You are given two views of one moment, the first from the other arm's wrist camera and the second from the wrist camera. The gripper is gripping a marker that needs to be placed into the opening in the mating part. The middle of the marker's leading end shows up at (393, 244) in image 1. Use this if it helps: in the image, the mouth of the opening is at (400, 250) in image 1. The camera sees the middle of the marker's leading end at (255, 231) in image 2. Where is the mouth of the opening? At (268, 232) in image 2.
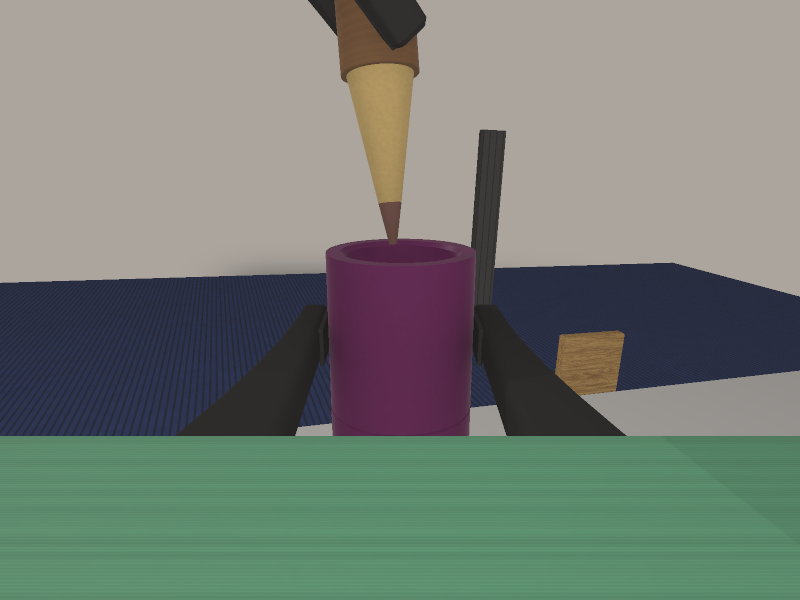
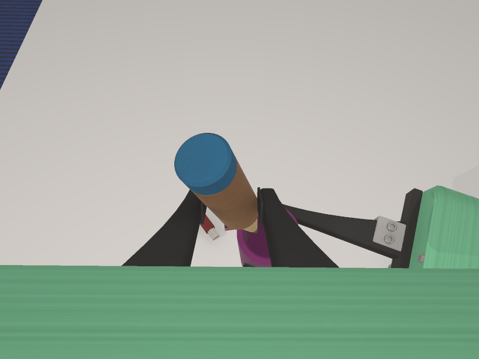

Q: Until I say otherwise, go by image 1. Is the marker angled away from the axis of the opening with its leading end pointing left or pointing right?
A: Right
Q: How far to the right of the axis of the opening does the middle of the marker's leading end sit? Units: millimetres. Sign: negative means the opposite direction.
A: -1.8
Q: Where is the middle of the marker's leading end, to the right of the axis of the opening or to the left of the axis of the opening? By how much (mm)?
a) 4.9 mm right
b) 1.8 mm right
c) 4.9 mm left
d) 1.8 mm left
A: d
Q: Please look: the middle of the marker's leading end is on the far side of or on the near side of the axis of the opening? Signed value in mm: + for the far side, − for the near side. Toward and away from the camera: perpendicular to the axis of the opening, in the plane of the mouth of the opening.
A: +6.6
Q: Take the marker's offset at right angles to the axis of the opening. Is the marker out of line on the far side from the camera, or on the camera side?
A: On the far side from the camera, 6.6 mm.
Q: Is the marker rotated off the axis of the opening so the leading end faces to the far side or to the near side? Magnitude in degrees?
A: 10° to the near side
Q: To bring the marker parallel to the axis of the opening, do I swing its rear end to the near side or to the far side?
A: Near side
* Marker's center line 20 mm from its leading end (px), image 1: (386, 160)
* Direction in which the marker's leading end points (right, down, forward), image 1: [0.08, 0.99, 0.10]
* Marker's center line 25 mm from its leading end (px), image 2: (246, 218)
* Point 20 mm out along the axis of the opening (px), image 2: (270, 222)
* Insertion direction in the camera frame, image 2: [0.03, 0.40, 0.92]
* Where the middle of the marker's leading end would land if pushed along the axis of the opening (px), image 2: (255, 231)
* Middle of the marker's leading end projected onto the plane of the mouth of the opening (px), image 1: (393, 245)
